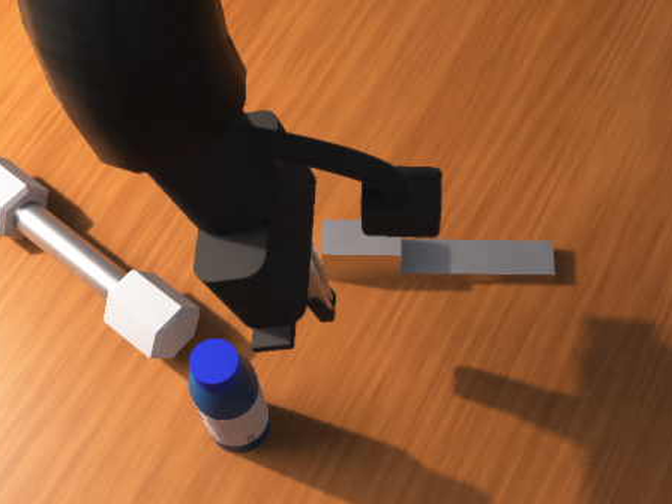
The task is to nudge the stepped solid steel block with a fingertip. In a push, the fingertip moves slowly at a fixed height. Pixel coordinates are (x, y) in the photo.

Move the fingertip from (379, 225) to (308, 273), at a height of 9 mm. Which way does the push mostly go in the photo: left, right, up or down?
left

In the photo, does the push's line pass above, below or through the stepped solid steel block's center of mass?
Above it

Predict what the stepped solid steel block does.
It slides, and turns counterclockwise by about 20° (seen from above).
